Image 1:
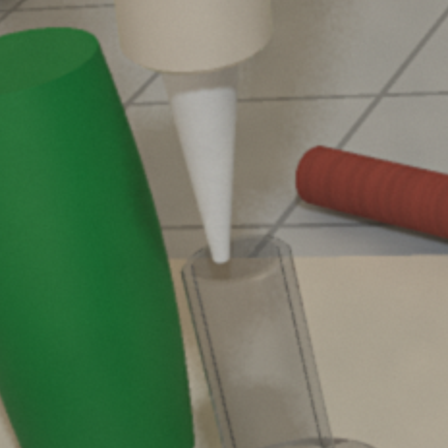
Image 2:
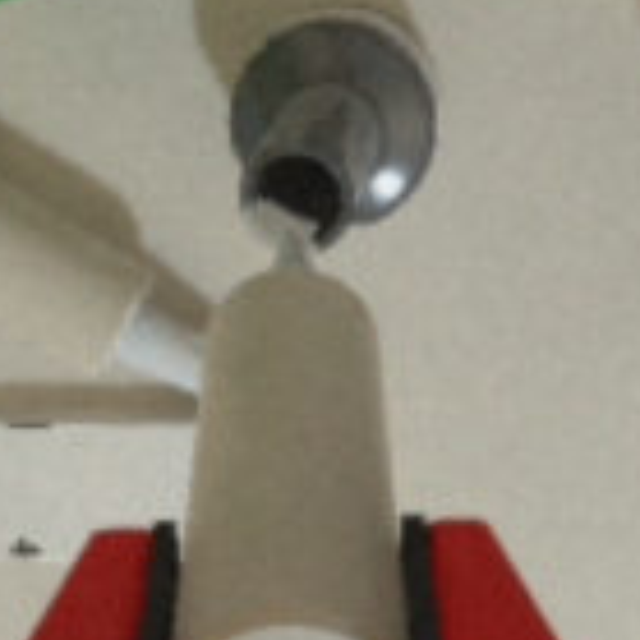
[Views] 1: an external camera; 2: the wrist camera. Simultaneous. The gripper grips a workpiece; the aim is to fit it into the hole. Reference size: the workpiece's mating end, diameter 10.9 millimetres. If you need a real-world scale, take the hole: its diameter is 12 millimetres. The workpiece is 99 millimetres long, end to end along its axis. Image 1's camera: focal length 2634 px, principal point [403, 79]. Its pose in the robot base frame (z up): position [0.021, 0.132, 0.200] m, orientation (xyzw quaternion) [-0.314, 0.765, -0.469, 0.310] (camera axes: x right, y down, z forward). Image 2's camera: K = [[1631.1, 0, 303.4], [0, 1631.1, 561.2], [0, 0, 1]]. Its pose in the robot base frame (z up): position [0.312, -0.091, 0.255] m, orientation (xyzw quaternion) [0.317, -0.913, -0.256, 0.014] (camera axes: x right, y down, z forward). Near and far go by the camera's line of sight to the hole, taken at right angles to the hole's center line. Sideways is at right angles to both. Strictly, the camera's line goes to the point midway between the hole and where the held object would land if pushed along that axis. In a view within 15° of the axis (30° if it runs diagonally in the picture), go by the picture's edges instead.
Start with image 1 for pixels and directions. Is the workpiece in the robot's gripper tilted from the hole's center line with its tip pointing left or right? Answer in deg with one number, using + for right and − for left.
-6
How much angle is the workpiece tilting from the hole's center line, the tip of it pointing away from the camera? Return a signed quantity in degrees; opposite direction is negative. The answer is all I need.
7
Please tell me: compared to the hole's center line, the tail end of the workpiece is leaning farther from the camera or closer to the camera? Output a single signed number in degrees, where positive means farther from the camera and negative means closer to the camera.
-7
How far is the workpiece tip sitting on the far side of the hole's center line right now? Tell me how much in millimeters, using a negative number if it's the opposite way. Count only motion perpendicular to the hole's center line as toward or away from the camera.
-4
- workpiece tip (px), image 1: [221, 258]
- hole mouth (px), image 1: [235, 259]
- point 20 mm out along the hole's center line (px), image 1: [204, 123]
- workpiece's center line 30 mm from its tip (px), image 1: [198, 56]
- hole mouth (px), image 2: [295, 200]
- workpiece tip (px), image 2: [292, 238]
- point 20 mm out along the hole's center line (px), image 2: [271, 248]
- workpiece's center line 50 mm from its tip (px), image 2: [291, 421]
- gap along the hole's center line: 2 mm
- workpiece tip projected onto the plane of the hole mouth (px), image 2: [295, 232]
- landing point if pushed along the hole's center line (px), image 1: [224, 274]
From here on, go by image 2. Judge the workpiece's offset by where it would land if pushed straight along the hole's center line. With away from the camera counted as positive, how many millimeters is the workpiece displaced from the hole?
4 mm
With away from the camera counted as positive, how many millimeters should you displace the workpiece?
-4 mm
